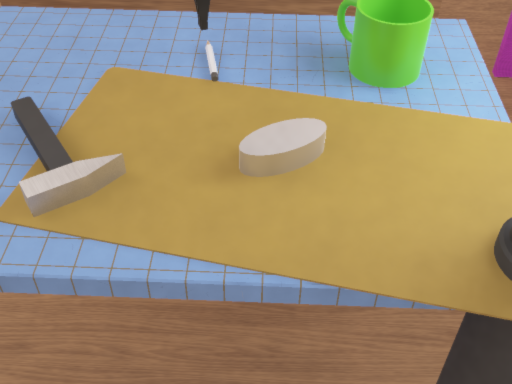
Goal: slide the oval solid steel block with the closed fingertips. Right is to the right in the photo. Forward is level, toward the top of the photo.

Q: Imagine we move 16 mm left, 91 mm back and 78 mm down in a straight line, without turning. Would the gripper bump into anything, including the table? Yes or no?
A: No
